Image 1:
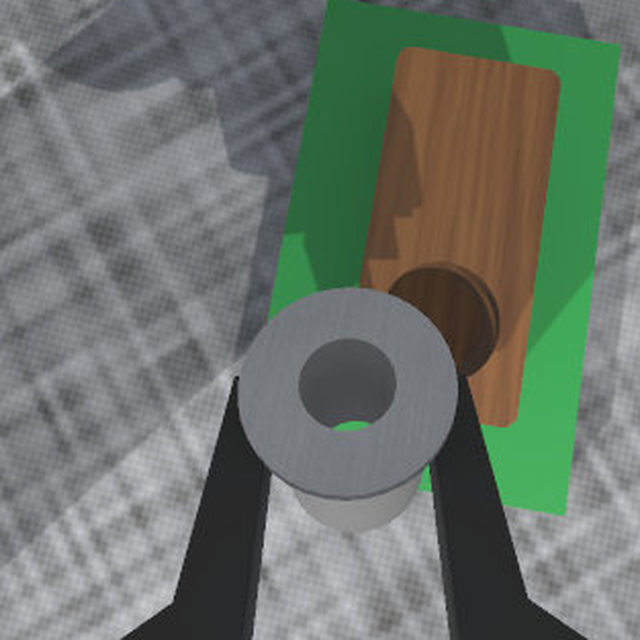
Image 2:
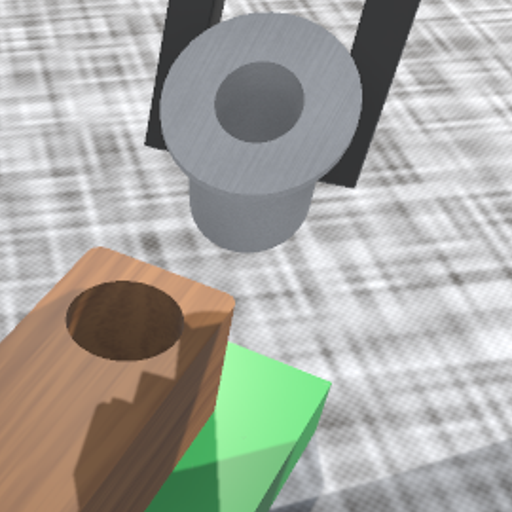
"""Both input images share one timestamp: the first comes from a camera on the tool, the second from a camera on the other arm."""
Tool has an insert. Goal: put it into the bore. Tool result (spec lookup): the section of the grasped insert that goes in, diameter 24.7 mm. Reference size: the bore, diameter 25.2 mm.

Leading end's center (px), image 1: [355, 460]
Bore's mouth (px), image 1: [440, 322]
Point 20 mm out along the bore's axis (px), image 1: [450, 323]
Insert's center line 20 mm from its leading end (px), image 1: [351, 416]
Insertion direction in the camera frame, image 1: [-0.01, 0.18, 0.98]
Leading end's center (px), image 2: [249, 196]
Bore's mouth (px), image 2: [124, 319]
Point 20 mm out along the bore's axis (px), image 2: [129, 241]
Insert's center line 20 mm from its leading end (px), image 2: [255, 143]
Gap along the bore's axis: 18.8 mm
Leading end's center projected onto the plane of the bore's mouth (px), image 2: [236, 269]
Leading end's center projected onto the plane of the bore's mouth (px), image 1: [355, 444]
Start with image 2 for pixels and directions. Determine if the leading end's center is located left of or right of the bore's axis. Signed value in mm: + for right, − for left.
22.7
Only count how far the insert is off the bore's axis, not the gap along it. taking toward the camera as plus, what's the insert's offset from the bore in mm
-19.9 mm
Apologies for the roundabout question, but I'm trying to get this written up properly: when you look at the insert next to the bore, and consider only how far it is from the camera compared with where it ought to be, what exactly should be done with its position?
Move it closer to the camera
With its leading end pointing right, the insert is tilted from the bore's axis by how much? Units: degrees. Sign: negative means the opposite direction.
4
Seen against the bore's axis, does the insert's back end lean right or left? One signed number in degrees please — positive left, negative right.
4
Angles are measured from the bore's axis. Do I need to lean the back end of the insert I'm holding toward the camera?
No.
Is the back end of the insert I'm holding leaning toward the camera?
Yes.
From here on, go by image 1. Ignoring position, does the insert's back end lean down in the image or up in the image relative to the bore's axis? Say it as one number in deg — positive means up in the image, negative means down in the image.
29
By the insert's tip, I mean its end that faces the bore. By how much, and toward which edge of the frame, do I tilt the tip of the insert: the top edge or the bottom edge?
29° toward the top edge
